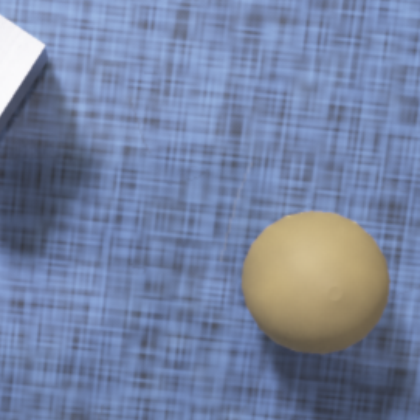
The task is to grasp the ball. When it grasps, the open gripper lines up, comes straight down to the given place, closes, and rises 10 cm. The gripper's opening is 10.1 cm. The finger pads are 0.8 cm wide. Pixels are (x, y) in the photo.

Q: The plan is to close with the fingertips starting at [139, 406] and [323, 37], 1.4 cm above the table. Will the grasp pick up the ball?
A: No
